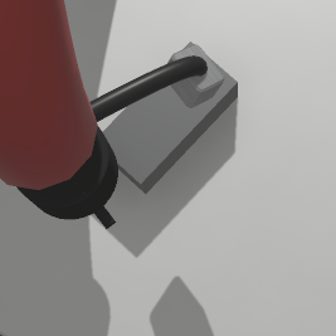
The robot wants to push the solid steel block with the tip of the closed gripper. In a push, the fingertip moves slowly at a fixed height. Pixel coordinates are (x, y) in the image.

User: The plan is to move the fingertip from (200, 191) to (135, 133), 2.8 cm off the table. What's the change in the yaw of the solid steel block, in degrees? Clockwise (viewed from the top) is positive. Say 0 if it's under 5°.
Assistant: 37
